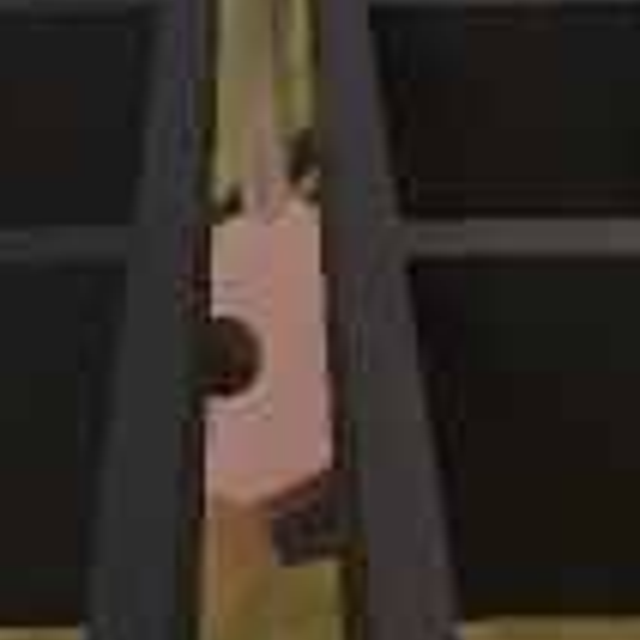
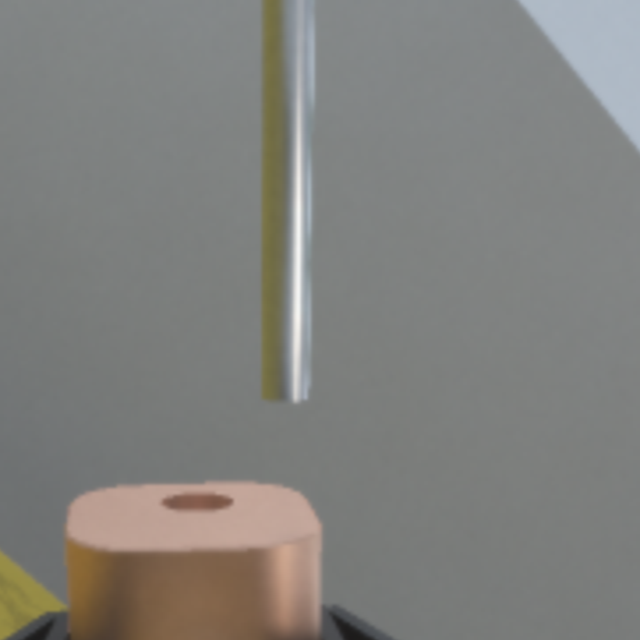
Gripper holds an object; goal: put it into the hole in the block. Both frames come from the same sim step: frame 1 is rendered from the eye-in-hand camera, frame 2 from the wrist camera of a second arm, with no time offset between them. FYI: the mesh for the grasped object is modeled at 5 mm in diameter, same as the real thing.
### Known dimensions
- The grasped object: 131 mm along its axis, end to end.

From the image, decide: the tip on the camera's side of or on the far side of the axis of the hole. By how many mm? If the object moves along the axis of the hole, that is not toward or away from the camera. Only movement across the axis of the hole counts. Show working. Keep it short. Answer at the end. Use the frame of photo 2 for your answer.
Photo 2: tip at (284, 397), hole at (197, 502)
Photo 1: tip at (265, 199), hole at (223, 356)
Let g be the gap along the axis, d the offset away from photo 2's camera, and s the offset to the right in photo 2
s ≈ 9.8 mm
In photo 2 it looks 10.9 mm out along the axis: 0.97 g + 0.25 d - 0.01 s = 10.9
In photo 1 it looks 5.9 mm across the axis (right is positive): -0.96 d - 0.29 s = 5.9
Solving: g = 13.7 mm, d = -9.1 mm
Answer: 9.1 mm to the camera's side
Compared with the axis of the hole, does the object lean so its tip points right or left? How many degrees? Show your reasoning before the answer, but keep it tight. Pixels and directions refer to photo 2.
Tip at (284, 397)
30 mm back along its center line: (286, 92)
If it were straight, that would be at (286, 92)
The difference has a component of 0.0 px left
At about 10.21 px/mm, that's 0.0 / 10.21 = 0.0 mm
Its back end leans asin(0.0 / 30) = 0° that way
Answer: 0°
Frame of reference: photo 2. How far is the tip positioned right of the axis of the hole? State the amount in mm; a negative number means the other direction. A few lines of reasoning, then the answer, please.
Tip at (284, 397), hole at (197, 502)
Gap along the axis ≈ 13.8 mm
Pushed straight in, it lands at (283, 522)
Its miss has a component of 85.9 px right
Scale that way ≈ 8.81 px/mm
Offset = 85.9 / 8.81 = 9.8 mm
Answer: 9.8
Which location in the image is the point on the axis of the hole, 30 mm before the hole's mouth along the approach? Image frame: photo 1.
(216, 273)
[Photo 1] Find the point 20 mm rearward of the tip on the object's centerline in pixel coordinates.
(264, 132)
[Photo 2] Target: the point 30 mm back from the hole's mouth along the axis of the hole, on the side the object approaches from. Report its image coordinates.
(193, 236)
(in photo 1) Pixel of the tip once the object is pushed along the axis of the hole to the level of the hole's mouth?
(266, 240)
